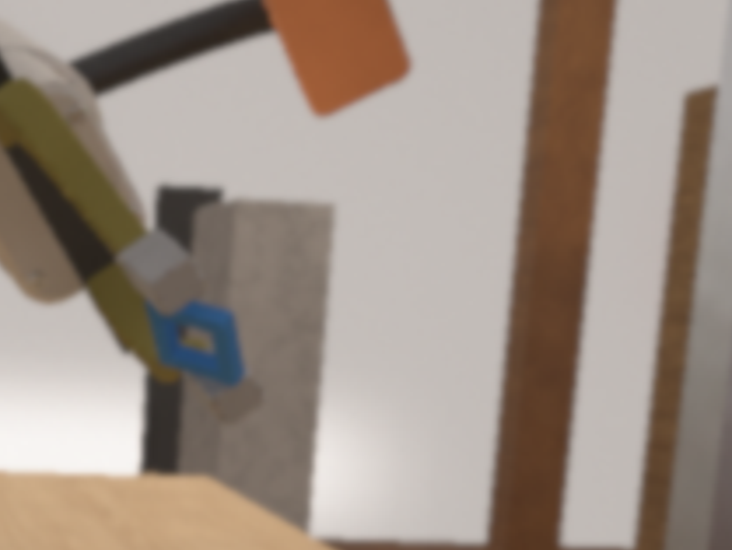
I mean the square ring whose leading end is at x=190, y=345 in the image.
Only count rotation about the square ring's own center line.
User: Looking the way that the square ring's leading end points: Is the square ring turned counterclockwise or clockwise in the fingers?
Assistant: counterclockwise
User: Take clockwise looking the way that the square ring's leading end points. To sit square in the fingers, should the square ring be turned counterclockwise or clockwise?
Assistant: clockwise
